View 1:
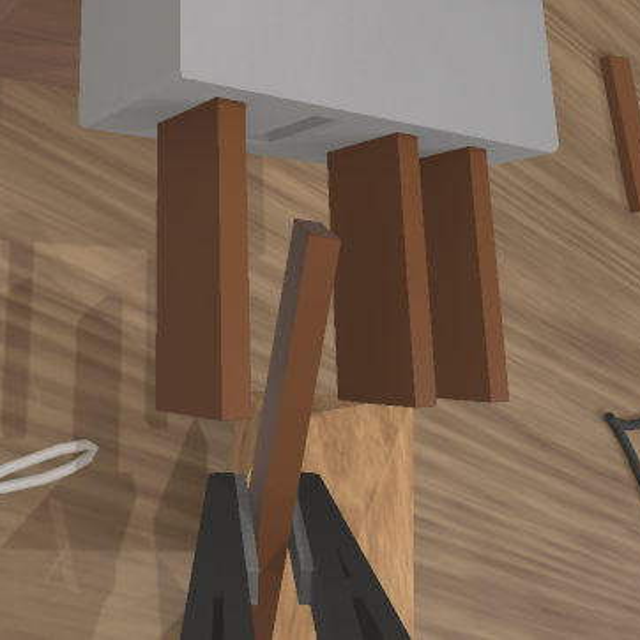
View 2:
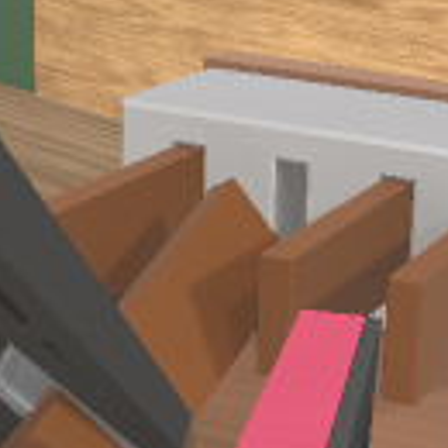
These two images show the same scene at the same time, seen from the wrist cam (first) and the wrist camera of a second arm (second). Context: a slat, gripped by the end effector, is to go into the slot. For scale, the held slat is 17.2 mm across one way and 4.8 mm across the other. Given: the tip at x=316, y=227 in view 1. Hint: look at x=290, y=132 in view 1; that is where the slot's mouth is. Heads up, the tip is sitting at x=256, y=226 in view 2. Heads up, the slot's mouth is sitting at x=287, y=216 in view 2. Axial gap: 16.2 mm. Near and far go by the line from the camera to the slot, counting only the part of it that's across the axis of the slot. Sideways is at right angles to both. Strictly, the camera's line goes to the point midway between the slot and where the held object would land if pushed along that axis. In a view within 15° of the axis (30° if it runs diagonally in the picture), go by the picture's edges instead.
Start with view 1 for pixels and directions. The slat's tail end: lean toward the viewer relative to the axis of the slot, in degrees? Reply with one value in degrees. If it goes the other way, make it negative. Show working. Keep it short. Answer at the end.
If it were straight, the slat would be seen about 82° from end-on
It's seen about 97° from end-on
Its tail end leans 97 - 82 = 15° away from the viewer, so its tip points toward the viewer
Answer: -15

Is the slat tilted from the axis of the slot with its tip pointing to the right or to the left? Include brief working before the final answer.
Tip at x=316, y=227
50 mm back along its center line: x=265, y=526
If it were straight, that would be at x=329, y=570
The difference has a component of 65.5 px to the left
At about 6.57 px/mm, that's 65.5 / 6.57 = 10.0 mm
Its tail end leans asin(10.0 / 50) = 12° that way, so its tip points to the right
Answer: Right

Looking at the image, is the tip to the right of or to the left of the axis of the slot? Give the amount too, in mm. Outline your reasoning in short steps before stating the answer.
Tip at x=316, y=227, slot at x=290, y=132
Gap along the axis ≈ 16.2 mm
Pushed straight in, it lands at x=312, y=130
Its miss has a component of 21.2 px to the right
Scale that way ≈ 6.14 px/mm
Offset = 21.2 / 6.14 = 3.5 mm
Answer: Right, 3.5 mm

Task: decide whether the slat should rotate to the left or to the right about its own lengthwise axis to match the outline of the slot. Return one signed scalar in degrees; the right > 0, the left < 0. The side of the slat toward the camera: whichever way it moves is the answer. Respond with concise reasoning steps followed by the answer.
Across its tip, its midline runs from x=301, y=225 to x=330, y=230
Matched to the slot, that would run from x=304, y=227 to x=327, y=228
So it's rolled about 32° to the left
Answer: 32

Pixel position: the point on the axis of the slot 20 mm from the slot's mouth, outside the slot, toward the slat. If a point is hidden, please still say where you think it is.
x=295, y=252

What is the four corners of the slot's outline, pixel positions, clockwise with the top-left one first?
x=245, y=141, x=314, y=117, x=340, y=122, x=270, y=145

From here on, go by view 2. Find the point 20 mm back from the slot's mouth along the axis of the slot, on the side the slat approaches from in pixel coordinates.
x=231, y=248

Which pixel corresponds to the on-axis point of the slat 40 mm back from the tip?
x=132, y=392

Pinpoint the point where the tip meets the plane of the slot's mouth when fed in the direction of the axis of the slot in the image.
x=300, y=201

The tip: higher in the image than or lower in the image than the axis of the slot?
Higher
